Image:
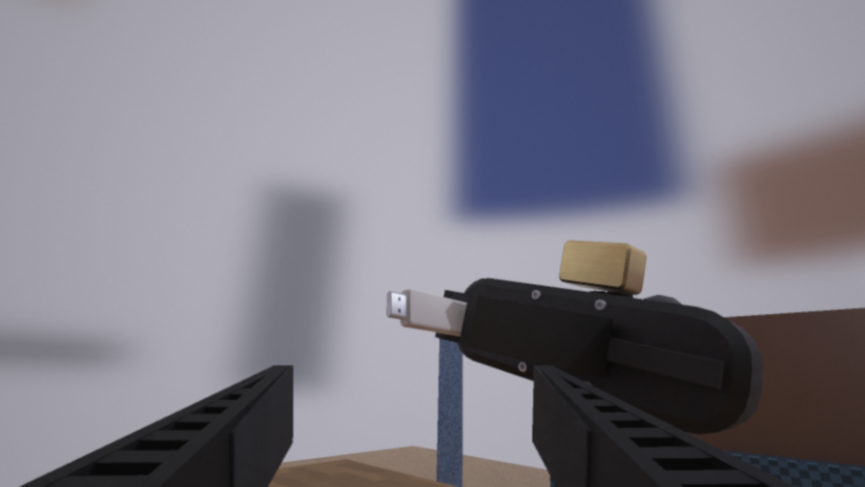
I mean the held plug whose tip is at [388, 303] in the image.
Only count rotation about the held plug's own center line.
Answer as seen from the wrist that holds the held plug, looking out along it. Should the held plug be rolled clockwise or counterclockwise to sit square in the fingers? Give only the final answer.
counterclockwise
